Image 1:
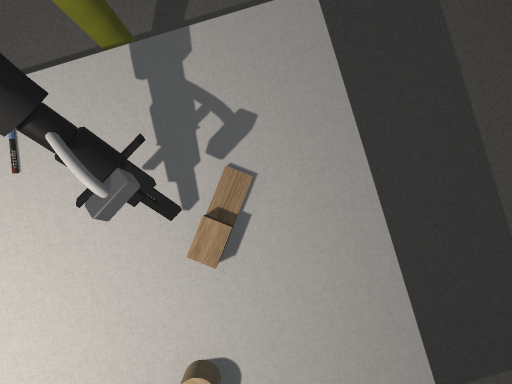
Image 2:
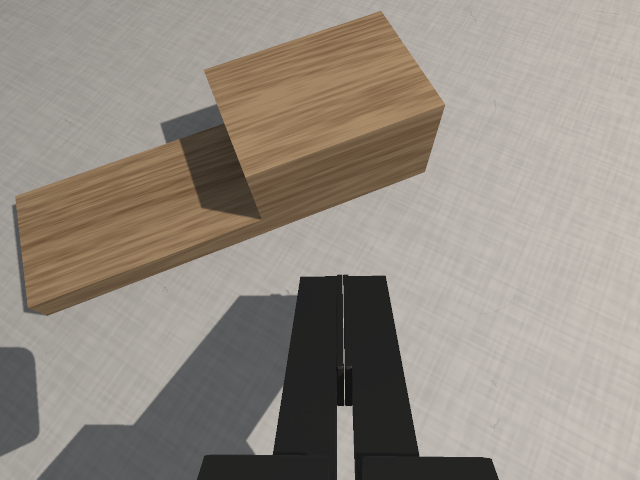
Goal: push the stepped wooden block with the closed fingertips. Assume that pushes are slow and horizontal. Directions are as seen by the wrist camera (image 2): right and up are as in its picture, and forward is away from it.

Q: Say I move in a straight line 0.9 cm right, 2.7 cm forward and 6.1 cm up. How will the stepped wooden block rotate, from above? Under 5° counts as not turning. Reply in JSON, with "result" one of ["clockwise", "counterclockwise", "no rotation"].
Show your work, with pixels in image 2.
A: The push goes from (343, 290) to (361, 124).
In image 2, it goes mostly up.
The center of mass is at (275, 147). Projected to the push's height, it's at (270, 127).
The push's line passes right of the center of mass.
Pushing up, right of the center of mass, turns it counterclockwise.
Answer: {"result": "counterclockwise"}
